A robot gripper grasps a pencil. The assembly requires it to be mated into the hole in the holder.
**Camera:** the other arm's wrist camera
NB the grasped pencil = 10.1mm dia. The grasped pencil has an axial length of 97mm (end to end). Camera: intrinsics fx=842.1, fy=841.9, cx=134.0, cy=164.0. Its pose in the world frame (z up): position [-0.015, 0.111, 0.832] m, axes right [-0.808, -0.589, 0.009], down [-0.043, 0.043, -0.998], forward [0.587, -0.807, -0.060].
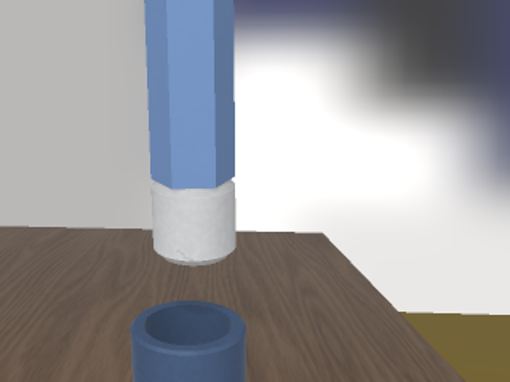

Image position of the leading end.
(194, 252)
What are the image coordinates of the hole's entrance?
(187, 324)
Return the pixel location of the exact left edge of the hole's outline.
(144, 324)
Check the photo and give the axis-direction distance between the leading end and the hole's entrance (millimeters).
10 mm
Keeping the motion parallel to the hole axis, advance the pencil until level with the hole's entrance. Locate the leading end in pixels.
(196, 329)
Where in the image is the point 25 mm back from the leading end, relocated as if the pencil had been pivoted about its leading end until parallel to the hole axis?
(190, 50)
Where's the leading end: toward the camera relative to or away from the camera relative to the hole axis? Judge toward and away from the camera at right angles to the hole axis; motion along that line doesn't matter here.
Toward
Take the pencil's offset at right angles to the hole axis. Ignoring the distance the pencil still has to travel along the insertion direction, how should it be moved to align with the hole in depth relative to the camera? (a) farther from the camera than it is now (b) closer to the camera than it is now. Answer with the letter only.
a
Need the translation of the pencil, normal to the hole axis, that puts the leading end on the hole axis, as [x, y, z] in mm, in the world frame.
[1.7, -0.7, 0.3]
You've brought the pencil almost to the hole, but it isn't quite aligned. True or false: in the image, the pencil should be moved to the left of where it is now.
True
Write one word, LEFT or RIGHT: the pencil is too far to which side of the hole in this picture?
RIGHT
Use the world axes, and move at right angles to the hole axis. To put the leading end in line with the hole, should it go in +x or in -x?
+x
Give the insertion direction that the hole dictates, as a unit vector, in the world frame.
[0.09, -0.21, -0.97]
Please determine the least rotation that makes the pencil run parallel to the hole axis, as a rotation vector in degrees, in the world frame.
[0, 0, 0]
